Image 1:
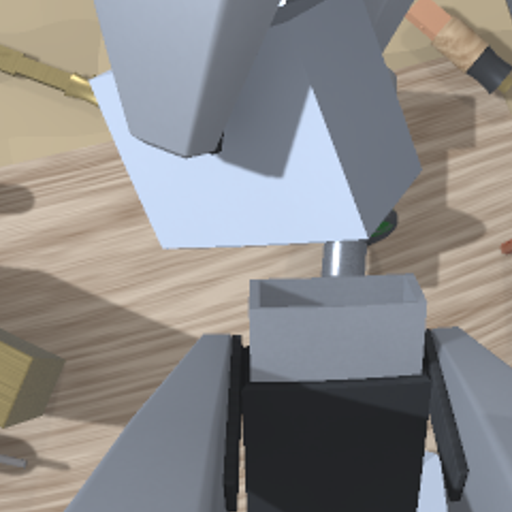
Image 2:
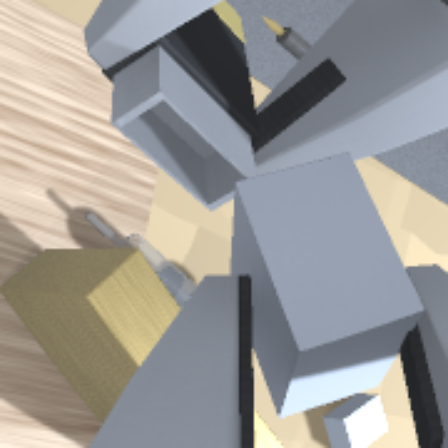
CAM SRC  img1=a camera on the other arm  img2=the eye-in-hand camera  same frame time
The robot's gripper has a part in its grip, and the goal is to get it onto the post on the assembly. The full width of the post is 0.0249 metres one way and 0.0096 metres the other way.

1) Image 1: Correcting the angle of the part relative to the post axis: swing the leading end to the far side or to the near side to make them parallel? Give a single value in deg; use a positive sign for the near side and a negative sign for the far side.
2
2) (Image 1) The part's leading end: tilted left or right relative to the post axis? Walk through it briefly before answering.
Leading end at (288, 214)
10 mm back along its center line: (258, 141)
If it were straight, that would be at (287, 136)
The difference has a component of 28.8 px left
At about 8.42 px/mm, that's 28.8 / 8.42 = 3.4 mm
Its tail end leans asin(3.4 / 10) = 20° that way, so its leading end points right
Final answer: right
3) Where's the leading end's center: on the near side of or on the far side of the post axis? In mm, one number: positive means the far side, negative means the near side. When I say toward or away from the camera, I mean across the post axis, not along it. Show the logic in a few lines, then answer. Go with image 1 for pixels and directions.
Image 1: leading end at (288, 214), post at (335, 291)
Image 2: leading end at (283, 221), post at (186, 155)
Let g be the gap along the axis, d the offset away from image 1's camera, and s the offset to the right in image 1
s ≈ -6.4 mm
In image 1 it looks 9.3 mm out along the axis: 0.89 g + 0.45 d + 0.02 s = 9.3
In image 2 it looks 12.9 mm across the axis (right is positive): -0.86 d - 0.52 s = 12.9
Solving: g = 16.2 mm, d = -11.1 mm
Final answer: -11.1
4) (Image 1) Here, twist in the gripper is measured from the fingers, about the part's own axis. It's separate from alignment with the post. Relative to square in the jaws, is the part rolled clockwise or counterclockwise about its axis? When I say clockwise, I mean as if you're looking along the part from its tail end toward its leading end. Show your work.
Across its leading end, its midline runs from (198, 221) to (398, 204)
Square in the fingers, that would run from (194, 224) to (401, 199)
So it's rolled about 4° clockwise
Final answer: clockwise
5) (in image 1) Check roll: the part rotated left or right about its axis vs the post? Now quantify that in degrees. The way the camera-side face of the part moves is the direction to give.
35° left
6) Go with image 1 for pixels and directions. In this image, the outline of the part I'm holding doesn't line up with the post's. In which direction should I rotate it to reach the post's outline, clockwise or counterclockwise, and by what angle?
Counterclockwise, 35°.
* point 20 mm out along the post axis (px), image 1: (337, 160)
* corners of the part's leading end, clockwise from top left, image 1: (163, 250), (230, 195), (422, 171), (369, 241)
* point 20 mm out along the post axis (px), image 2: (193, 249)
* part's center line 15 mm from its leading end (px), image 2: (320, 313)
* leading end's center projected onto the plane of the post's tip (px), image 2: (269, 148)
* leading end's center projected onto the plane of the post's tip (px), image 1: (288, 329)
